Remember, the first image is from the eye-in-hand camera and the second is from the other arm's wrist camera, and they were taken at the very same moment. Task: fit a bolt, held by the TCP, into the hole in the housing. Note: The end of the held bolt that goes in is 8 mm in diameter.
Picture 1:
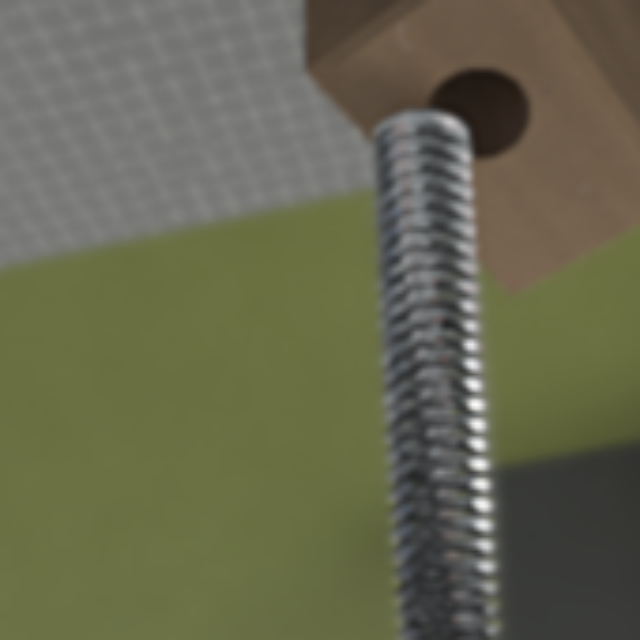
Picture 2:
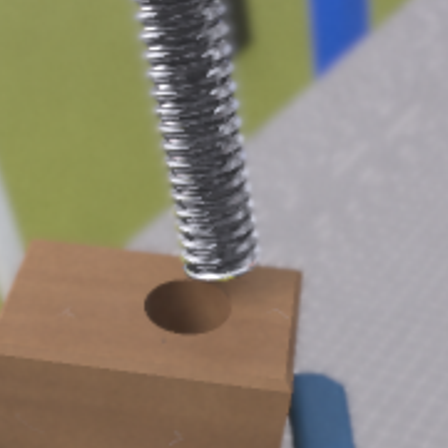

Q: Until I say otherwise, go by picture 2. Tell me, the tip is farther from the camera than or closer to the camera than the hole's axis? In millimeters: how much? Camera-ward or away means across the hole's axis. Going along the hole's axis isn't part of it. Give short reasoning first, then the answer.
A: Picture 2: tip at [222, 265], hole at [187, 306]
Picture 1: tip at [419, 138], hole at [477, 115]
Let g be the gap along the axis, d the offset away from picture 2's camera, and s the offset to the right in picture 2
s ≈ 3.1 mm
In picture 2 it looks 4.2 mm out along the axis: 0.78 g + 0.63 d - 0.01 s = 4.2
In picture 1 it looks -4.8 mm across the axis (right is positive): -0.81 d - 0.59 s = -4.8
Solving: g = 2.5 mm, d = 3.7 mm
Answer: farther, 3.7 mm
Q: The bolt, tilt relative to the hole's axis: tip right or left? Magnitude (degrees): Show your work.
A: Tip at [222, 265]
20 mm back along its center line: [187, 58]
If it were straight, that would be at [240, 70]
The difference has a component of 54.3 px left
At about 11.69 px/mm, that's 54.3 / 11.69 = 4.6 mm
Its tail end leans asin(4.6 / 20) = 13° that way, so its tip points right
Answer: right, 13 degrees
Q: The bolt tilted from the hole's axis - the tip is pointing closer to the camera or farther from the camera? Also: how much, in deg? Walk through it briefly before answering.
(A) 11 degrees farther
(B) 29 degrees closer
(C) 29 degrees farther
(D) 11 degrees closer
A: If it were straight, the bolt would be seen about 54° from end-on
It's seen about 65° from end-on
Its tail end leans 65 - 54 = 11° farther from the camera, so its tip points closer to the camera
Answer: D
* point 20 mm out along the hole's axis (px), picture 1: [491, 297]
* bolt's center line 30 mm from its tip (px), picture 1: [439, 494]
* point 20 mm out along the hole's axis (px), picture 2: [199, 117]
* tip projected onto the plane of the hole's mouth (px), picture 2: [220, 285]
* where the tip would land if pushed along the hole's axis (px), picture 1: [418, 116]
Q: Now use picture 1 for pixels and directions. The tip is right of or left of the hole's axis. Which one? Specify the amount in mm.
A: left, 4.8 mm
